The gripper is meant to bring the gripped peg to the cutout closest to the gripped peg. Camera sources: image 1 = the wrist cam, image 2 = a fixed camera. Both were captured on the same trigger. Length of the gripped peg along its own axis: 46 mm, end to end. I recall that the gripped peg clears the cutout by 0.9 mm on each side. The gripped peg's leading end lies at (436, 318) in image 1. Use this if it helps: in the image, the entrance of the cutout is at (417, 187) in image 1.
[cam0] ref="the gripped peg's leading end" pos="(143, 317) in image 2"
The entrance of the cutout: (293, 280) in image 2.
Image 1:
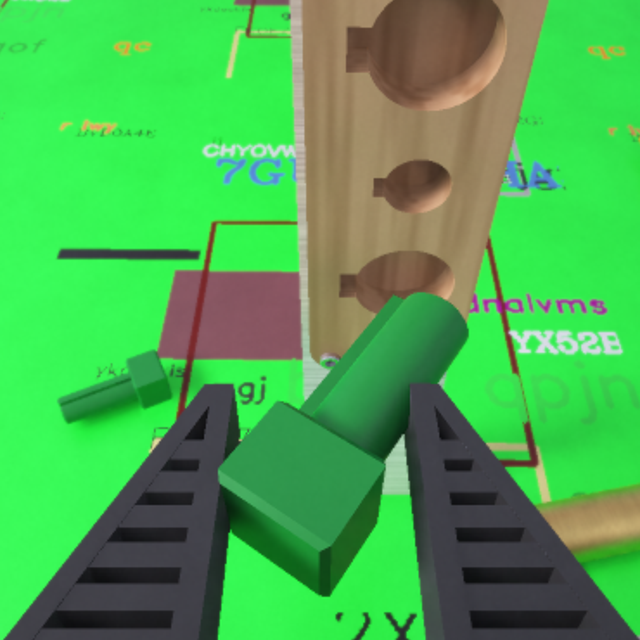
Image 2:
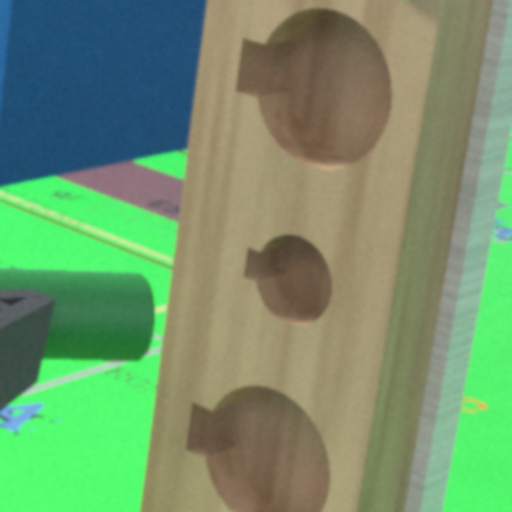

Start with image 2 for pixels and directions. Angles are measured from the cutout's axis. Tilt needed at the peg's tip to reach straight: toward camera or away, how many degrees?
Away, 30°
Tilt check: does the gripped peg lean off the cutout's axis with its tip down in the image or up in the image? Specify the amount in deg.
18 degrees down
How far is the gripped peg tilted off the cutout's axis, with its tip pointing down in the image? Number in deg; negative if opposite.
18
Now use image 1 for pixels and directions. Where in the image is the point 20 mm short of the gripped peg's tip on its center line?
(374, 402)
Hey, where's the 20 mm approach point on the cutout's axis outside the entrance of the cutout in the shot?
(427, 257)
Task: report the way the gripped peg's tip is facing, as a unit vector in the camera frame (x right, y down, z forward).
[0.56, -0.61, 0.56]
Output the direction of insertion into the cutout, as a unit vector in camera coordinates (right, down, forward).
[0.00, -0.75, 0.66]
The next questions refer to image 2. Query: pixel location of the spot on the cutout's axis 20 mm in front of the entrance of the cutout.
(212, 305)
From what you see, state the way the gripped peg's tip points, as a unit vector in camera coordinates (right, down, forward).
[0.97, 0.05, 0.23]
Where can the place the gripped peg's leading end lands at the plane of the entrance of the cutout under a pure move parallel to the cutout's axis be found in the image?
(293, 271)
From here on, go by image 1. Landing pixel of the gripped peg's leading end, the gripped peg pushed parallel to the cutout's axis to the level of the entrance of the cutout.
(417, 182)
